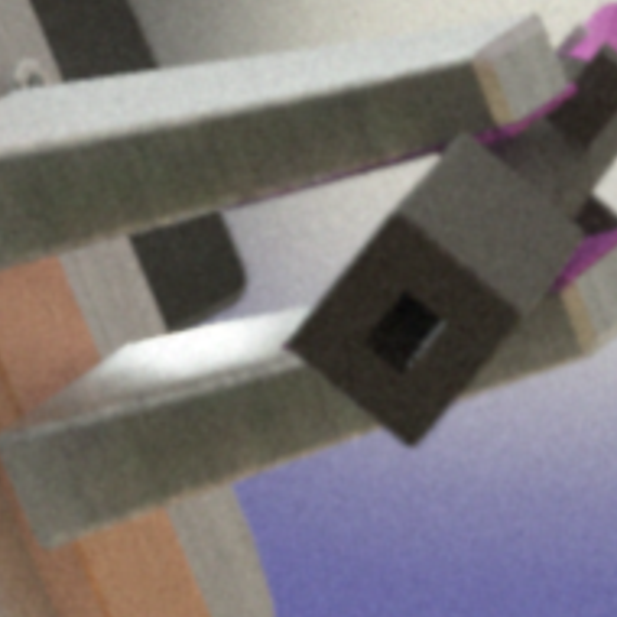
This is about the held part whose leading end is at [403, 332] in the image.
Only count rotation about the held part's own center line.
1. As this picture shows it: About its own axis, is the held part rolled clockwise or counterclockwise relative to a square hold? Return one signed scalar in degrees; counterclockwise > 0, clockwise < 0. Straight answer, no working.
31
